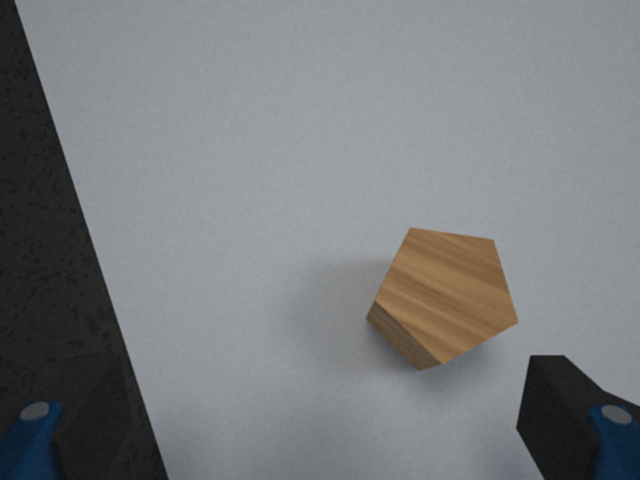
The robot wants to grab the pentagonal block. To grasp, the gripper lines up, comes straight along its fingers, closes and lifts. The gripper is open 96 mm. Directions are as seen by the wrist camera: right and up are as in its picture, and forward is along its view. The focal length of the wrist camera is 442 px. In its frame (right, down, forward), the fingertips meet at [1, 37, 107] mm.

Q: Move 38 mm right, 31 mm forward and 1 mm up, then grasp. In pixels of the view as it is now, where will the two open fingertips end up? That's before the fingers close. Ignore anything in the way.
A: [292, 355] and [599, 356]

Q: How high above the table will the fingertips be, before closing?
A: 19 mm

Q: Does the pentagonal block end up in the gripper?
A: No
